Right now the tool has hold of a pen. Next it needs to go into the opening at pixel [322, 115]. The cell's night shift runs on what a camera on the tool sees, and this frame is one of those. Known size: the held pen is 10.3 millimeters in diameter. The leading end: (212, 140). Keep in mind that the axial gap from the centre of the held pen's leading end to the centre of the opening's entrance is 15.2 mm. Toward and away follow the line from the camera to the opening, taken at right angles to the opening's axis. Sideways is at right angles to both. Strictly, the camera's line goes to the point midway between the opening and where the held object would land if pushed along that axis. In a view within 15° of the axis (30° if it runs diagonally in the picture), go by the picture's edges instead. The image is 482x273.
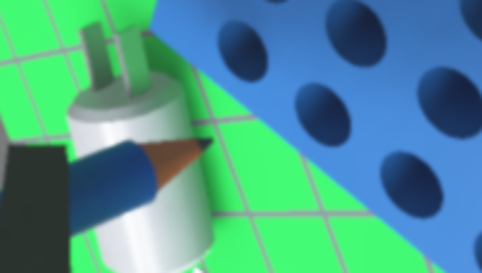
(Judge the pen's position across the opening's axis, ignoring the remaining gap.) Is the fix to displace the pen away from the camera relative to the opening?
No
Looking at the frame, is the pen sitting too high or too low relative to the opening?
Too high
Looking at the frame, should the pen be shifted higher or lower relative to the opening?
Lower
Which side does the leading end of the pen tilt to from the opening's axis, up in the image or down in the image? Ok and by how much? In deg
7 degrees down
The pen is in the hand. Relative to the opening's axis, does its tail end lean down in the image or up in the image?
up
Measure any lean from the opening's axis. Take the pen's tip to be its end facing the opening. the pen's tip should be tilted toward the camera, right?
no
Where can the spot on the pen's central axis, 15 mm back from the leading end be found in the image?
(133, 173)
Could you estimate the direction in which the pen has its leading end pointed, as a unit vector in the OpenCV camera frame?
[0.84, -0.27, 0.47]
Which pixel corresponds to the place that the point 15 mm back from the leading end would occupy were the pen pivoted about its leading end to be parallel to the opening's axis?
(144, 181)
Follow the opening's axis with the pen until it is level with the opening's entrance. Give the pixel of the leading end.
(275, 102)
